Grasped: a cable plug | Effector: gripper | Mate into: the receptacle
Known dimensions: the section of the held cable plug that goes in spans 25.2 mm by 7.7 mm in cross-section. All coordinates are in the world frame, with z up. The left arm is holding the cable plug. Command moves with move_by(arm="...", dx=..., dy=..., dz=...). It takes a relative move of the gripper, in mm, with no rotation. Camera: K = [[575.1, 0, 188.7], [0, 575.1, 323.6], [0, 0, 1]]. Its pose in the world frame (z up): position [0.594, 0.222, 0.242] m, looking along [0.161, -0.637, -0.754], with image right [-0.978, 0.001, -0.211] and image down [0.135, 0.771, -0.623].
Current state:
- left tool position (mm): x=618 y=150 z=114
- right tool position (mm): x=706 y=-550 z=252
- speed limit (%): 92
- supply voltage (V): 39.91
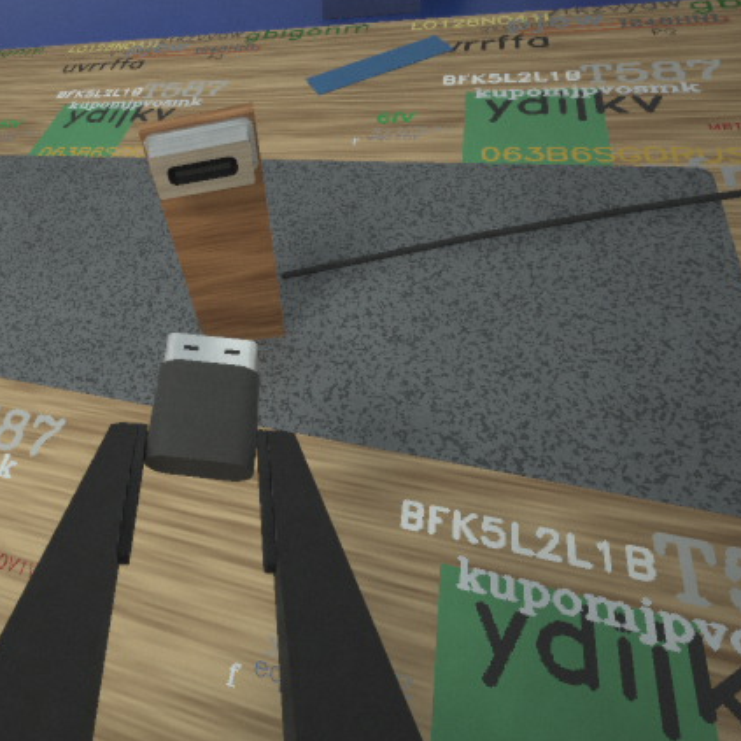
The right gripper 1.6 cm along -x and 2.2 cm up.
move_by(arm="right", dx=-16, dy=0, dz=22)
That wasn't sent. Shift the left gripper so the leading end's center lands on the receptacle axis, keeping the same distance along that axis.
move_by(arm="left", dx=1, dy=0, dz=2)
